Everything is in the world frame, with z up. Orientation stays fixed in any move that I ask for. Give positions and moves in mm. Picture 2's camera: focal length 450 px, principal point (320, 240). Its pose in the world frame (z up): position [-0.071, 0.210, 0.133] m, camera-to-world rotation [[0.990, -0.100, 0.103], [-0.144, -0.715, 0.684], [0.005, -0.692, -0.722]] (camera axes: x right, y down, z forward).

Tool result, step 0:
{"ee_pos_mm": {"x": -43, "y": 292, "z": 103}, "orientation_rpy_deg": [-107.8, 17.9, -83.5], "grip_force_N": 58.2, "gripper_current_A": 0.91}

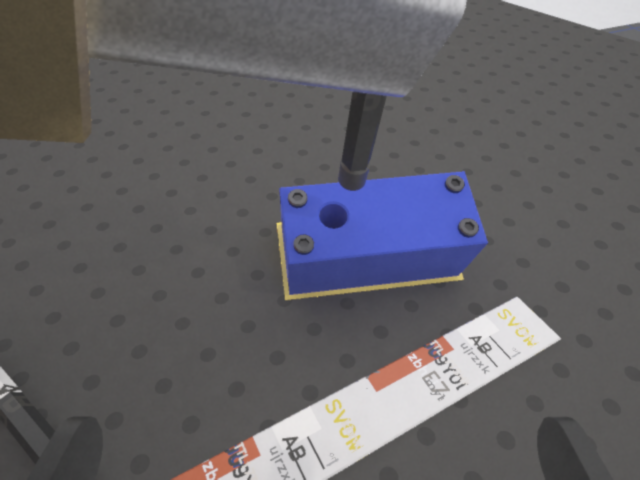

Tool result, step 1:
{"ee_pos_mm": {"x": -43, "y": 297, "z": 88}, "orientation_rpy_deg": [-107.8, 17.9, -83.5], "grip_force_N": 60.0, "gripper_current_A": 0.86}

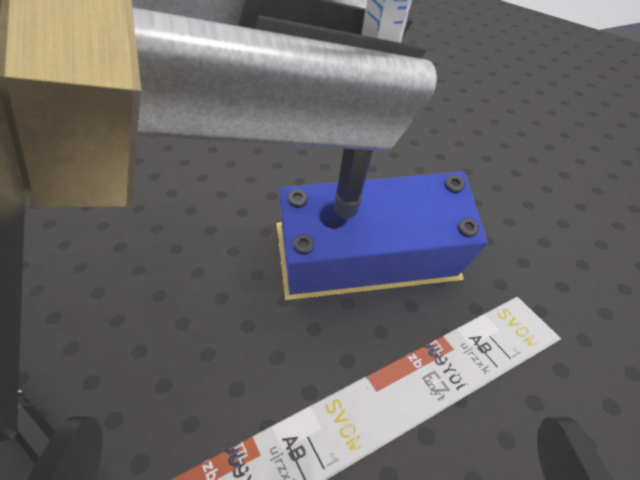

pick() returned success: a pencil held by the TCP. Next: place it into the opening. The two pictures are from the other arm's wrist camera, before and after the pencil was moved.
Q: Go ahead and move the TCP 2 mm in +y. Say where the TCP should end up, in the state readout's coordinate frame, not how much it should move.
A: {"x": -43, "y": 299, "z": 88}

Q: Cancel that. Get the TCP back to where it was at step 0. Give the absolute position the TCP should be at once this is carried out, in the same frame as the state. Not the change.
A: {"x": -43, "y": 292, "z": 103}

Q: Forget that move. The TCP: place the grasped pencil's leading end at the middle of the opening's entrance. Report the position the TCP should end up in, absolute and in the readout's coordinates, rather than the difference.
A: {"x": -47, "y": 298, "z": 85}

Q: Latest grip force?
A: 60.0 N
